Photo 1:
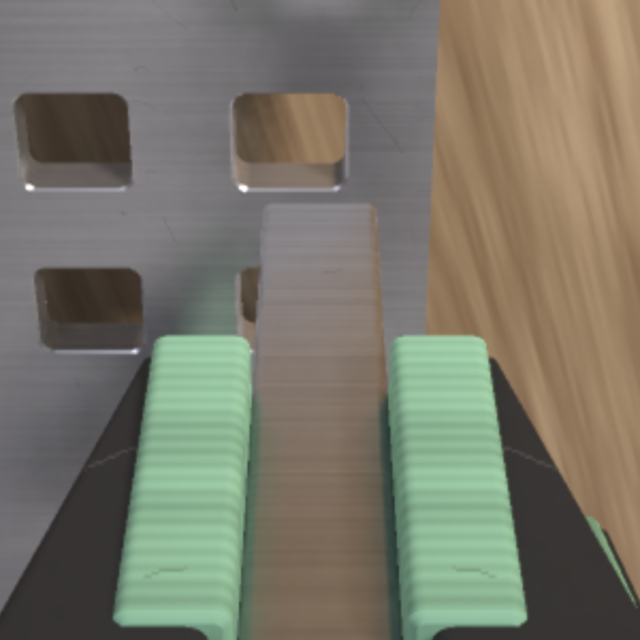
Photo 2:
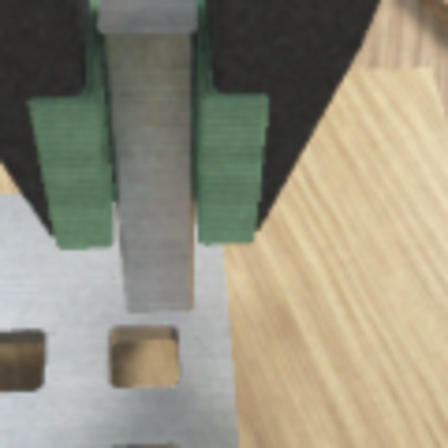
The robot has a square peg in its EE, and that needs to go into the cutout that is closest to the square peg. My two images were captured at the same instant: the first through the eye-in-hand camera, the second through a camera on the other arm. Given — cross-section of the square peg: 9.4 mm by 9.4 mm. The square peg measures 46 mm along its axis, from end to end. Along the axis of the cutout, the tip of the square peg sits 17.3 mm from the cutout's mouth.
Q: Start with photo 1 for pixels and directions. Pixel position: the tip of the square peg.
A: (319, 249)
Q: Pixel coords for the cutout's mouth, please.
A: (289, 143)
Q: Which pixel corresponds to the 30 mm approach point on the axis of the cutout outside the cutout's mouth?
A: (282, 365)
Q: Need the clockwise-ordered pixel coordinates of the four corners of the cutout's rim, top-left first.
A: (231, 95), (346, 95), (345, 189), (234, 189)
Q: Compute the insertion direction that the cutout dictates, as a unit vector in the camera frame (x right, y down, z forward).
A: [0.00, -0.46, 0.89]
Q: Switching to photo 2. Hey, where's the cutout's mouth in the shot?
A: (143, 355)
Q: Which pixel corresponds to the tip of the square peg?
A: (159, 284)
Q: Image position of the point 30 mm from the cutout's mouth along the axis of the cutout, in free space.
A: (134, 233)
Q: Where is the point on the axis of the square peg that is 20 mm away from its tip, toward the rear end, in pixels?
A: (155, 186)
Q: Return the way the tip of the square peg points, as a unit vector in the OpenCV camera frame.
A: [-0.03, 0.62, 0.79]
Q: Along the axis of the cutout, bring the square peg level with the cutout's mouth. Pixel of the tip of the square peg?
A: (161, 349)
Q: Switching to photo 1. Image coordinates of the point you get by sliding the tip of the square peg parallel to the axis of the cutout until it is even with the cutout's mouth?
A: (319, 134)
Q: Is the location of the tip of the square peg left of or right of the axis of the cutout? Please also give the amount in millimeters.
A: 3 mm right
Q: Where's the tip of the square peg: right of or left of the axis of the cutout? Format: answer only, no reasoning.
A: Right
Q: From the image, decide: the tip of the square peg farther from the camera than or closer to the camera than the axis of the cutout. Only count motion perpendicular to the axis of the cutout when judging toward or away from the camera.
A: Closer
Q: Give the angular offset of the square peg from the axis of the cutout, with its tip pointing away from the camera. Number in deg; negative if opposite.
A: 1
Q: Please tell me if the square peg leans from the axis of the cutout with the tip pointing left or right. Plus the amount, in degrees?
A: 0 deg
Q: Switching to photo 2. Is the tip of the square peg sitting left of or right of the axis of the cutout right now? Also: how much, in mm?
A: 3 mm right
